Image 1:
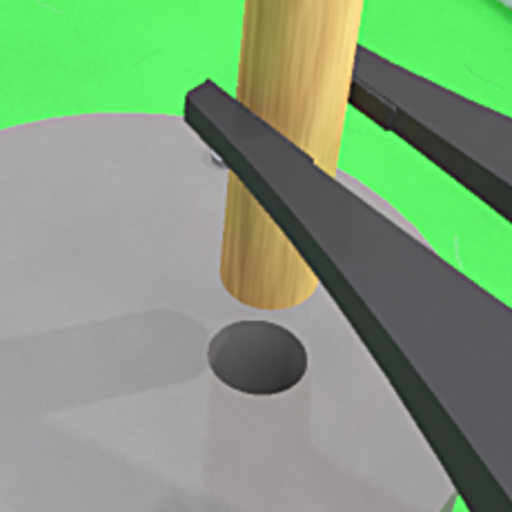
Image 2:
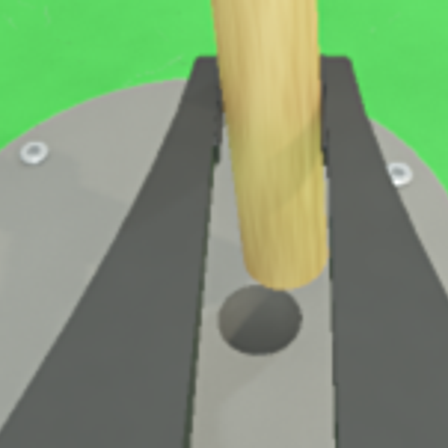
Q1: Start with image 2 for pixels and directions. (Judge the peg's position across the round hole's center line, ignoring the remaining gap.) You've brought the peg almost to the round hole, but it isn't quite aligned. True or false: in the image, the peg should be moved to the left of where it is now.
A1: True
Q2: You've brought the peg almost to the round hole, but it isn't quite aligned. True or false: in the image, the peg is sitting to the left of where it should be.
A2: False
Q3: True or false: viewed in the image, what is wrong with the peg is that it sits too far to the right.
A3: True
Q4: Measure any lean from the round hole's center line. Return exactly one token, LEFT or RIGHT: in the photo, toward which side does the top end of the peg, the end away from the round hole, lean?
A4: LEFT
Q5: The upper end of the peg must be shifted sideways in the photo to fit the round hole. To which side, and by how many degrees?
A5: Right, 3°
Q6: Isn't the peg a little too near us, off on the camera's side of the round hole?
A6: No
